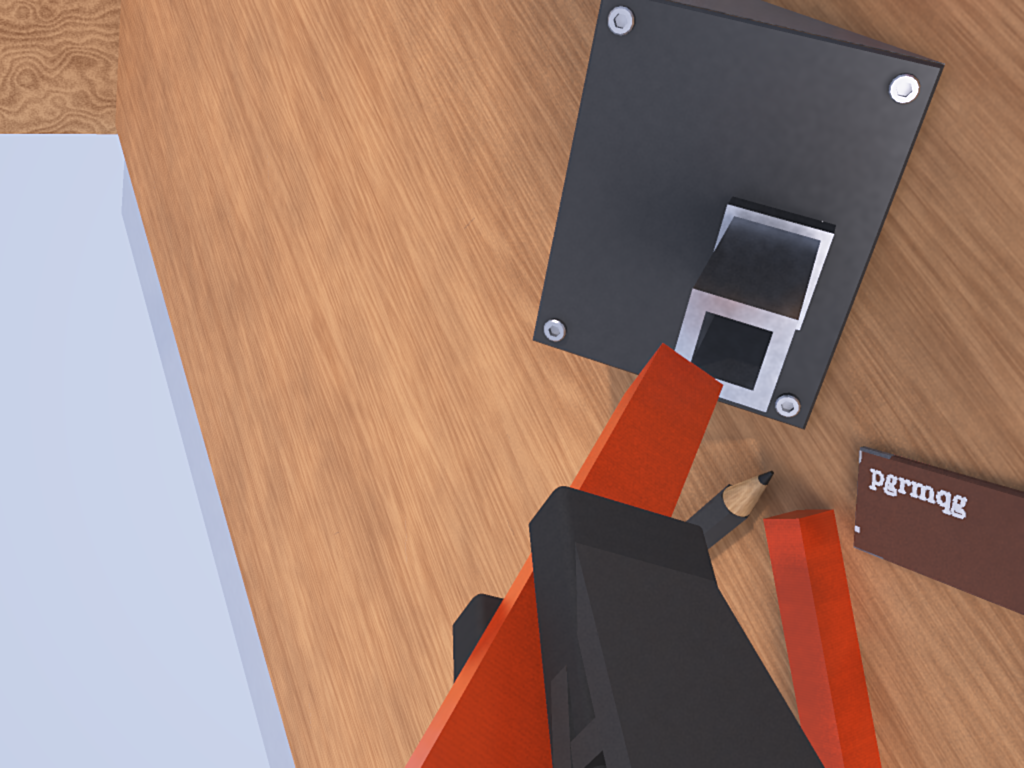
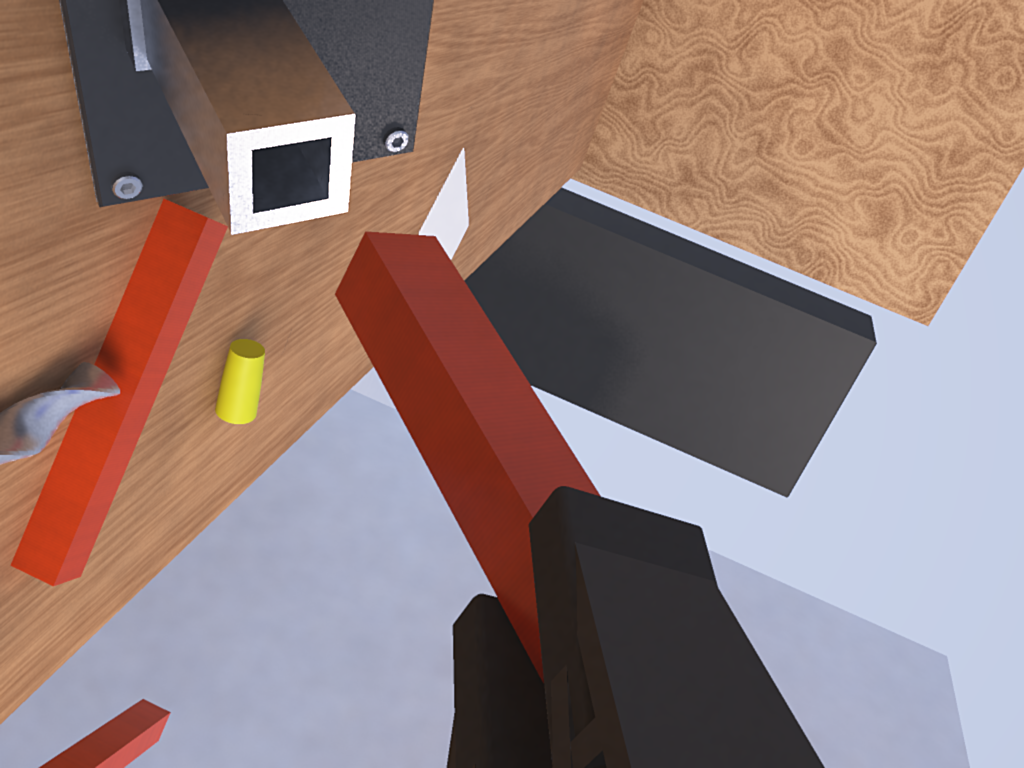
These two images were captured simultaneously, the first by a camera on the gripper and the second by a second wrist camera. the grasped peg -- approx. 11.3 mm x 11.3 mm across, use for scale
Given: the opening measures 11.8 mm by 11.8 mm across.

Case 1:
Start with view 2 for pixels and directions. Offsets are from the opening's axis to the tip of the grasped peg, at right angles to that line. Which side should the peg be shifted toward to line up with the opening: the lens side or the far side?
the lens side
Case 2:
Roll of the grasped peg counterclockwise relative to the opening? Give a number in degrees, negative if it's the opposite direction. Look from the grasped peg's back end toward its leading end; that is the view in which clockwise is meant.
-19
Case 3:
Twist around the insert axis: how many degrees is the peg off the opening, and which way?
19°, clockwise
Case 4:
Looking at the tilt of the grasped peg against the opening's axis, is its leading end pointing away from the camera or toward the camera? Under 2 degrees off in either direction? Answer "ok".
ok
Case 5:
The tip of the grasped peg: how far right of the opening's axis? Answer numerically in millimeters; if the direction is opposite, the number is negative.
+5
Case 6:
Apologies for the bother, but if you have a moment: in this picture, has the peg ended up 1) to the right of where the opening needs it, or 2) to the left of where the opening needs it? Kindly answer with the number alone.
1
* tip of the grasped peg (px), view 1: [673, 389]
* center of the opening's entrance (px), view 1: [729, 351]
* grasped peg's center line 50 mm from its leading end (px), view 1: [579, 578]
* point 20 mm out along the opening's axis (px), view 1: [708, 402]
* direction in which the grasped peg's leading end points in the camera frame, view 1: [0.35, -0.42, 0.84]
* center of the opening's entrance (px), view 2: [291, 175]
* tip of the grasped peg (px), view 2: [385, 264]
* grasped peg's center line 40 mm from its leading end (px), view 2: [522, 498]
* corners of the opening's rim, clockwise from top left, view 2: [251, 149], [332, 136], [328, 199], [252, 214]
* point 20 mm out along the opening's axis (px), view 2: [344, 270]
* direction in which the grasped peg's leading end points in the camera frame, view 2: [-0.46, -0.74, 0.48]
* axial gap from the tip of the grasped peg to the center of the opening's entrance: 20 mm
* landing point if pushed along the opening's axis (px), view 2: [330, 170]
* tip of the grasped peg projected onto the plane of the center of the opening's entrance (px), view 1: [697, 339]
